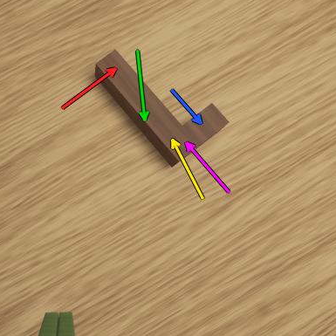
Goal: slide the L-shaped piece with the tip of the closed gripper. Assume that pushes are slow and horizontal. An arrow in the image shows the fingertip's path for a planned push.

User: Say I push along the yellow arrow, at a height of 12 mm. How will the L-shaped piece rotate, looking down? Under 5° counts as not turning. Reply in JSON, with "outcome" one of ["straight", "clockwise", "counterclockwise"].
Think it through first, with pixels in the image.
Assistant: The push goes from (202, 198) to (172, 140).
In the image, it goes mostly up.
The center of mass is at (156, 113).
The push's line passes through the center of mass.
Pushing up, through the center of mass, slides it with almost no turn.
Answer: {"outcome": "straight"}
